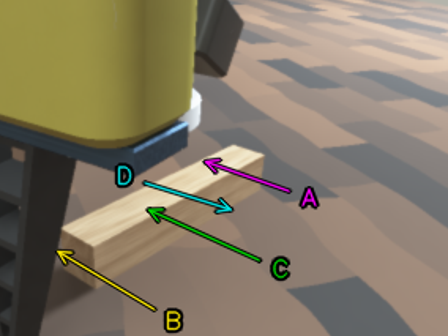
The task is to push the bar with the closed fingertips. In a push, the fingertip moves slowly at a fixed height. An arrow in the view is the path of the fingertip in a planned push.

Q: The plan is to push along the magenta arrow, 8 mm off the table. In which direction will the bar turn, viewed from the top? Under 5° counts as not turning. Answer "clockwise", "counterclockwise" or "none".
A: counterclockwise

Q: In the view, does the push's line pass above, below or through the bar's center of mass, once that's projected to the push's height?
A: Above it

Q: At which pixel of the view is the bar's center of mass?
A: (175, 205)

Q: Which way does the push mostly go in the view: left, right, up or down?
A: left
